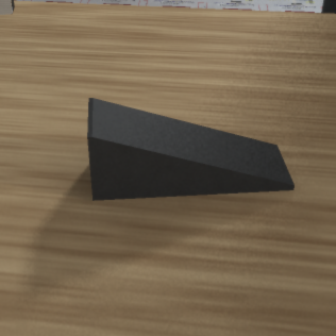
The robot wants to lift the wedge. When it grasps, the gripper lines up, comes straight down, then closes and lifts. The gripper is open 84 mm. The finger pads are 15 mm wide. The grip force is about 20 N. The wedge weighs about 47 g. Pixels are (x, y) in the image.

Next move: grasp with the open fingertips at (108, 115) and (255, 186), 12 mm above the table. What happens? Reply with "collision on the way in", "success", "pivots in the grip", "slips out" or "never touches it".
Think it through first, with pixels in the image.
Way in: clear.
The fingers overlap it by 18 mm from their tips.
They meet a corner or a slope.
That's too steep for friction to hold.
Answer: slips out
